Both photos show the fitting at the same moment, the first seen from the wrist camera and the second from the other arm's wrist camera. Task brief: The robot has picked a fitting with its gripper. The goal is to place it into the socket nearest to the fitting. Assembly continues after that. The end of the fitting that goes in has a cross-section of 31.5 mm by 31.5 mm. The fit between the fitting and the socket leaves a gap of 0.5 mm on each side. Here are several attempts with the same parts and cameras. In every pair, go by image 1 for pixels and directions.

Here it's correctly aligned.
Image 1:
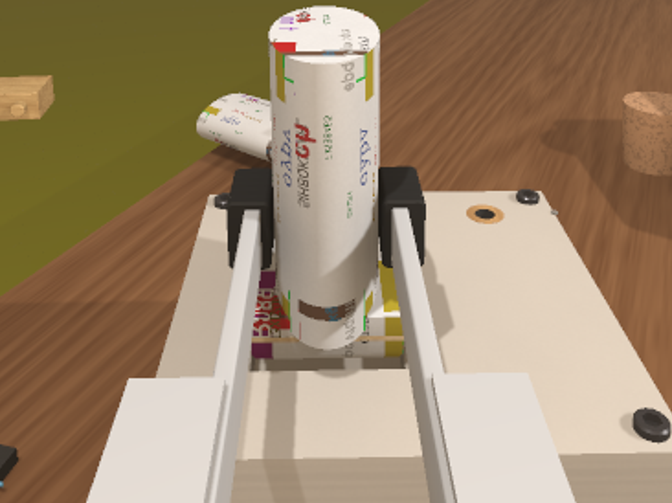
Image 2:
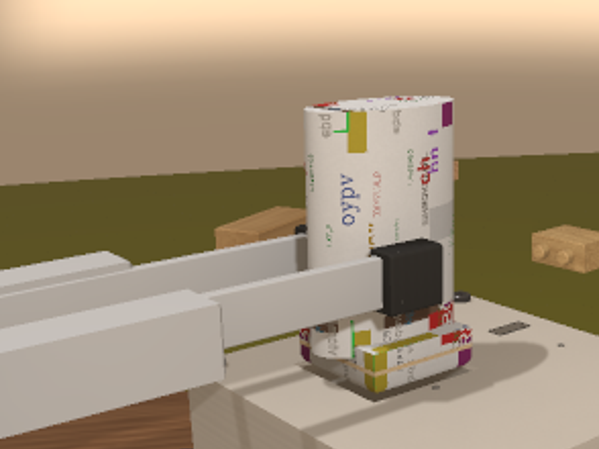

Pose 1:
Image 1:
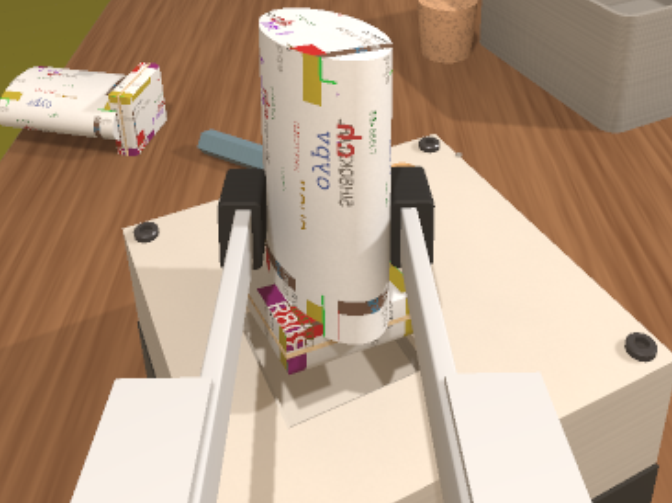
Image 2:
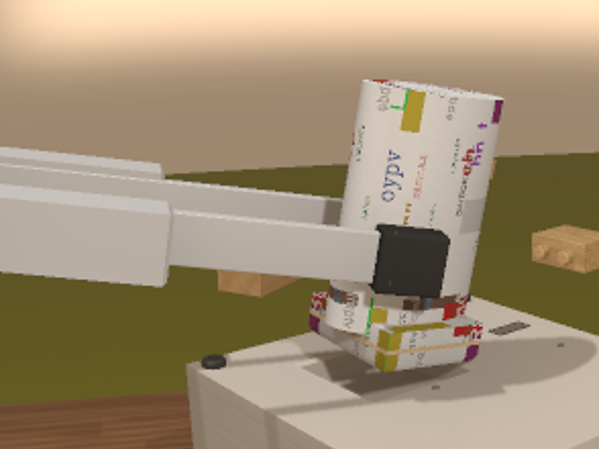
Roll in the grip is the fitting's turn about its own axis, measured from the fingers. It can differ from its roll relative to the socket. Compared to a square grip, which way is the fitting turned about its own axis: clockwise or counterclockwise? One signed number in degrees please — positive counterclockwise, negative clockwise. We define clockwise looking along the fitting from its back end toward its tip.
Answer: +25

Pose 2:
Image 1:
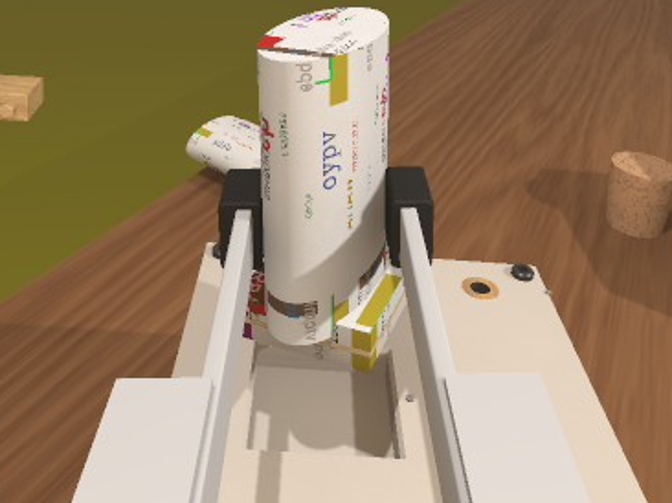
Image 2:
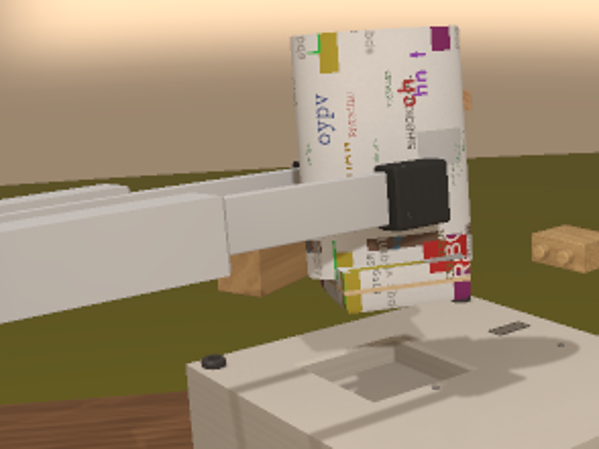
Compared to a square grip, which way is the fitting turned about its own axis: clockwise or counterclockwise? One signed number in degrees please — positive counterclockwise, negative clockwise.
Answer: -24
